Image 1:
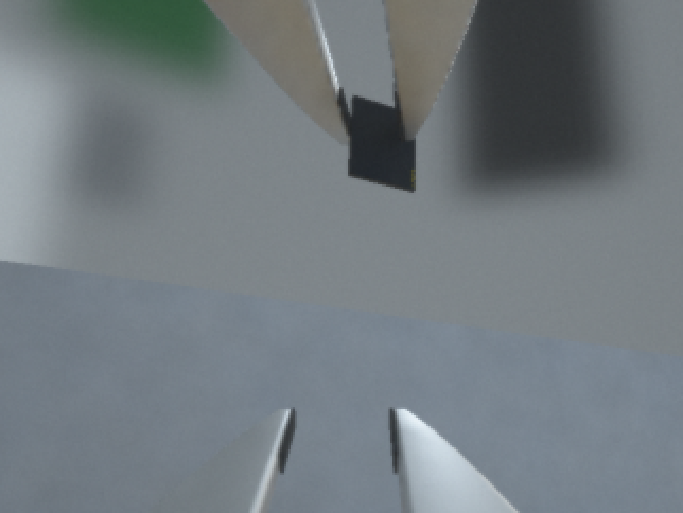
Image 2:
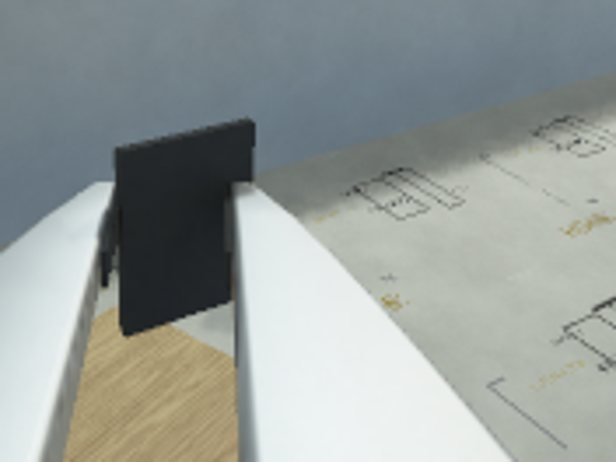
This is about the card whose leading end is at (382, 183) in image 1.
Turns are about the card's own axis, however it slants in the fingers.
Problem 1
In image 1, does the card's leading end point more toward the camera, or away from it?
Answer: Toward

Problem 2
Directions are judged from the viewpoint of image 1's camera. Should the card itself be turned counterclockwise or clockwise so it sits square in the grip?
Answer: Counterclockwise

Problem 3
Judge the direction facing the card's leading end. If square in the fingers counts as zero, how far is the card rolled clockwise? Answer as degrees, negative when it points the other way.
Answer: 31
